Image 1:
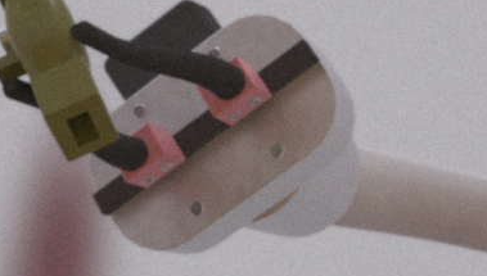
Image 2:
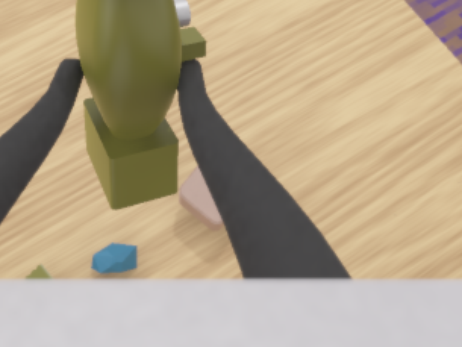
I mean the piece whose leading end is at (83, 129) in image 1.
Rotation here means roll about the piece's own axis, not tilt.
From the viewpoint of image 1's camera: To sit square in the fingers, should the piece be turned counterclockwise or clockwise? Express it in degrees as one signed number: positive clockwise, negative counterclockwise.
-21
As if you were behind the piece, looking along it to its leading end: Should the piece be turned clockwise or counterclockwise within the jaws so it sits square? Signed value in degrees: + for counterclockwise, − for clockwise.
-21
